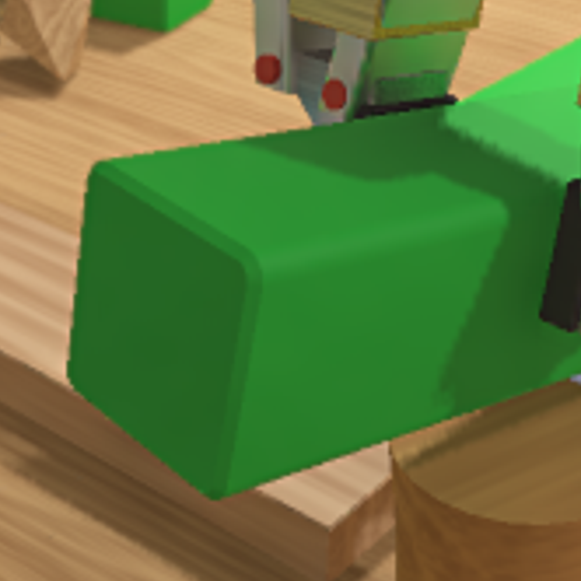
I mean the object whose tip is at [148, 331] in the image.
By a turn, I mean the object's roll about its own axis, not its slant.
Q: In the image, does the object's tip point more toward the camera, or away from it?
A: Toward
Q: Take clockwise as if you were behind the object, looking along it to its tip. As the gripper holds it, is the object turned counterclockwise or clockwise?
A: Counterclockwise
